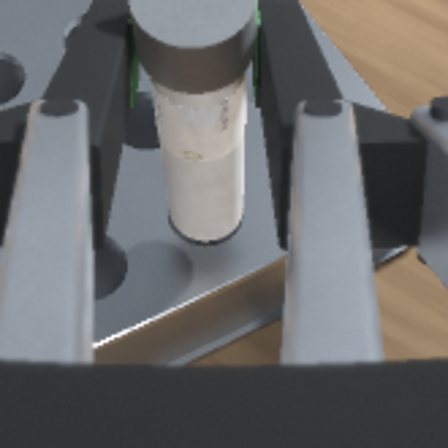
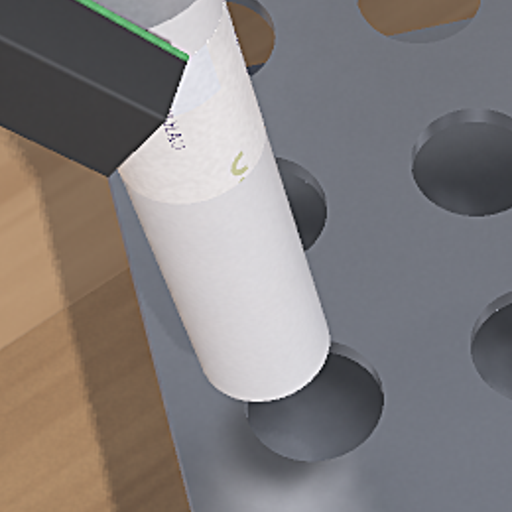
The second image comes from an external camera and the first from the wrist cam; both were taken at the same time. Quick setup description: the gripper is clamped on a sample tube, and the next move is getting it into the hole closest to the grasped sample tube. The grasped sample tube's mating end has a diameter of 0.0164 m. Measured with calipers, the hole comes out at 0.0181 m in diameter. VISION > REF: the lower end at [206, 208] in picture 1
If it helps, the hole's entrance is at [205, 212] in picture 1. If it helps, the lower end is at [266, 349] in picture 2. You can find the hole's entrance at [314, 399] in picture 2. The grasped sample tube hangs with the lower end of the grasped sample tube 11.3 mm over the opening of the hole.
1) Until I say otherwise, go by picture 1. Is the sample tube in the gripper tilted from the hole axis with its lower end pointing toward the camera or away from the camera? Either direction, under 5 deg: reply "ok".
away
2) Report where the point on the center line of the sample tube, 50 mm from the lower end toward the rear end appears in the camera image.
[199, 102]
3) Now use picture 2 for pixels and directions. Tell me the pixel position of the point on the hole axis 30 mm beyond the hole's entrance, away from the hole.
[294, 278]
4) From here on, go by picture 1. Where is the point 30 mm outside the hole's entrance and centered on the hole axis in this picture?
[205, 144]
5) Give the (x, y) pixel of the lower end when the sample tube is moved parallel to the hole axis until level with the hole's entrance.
[206, 232]
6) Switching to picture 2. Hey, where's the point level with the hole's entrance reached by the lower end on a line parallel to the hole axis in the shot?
[274, 393]
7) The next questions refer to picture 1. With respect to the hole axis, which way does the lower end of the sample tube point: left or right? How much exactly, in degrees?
right, 1 deg
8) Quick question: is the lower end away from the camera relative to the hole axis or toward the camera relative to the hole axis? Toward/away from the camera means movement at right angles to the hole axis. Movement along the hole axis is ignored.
toward
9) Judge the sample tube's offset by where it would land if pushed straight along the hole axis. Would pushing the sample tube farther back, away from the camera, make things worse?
No
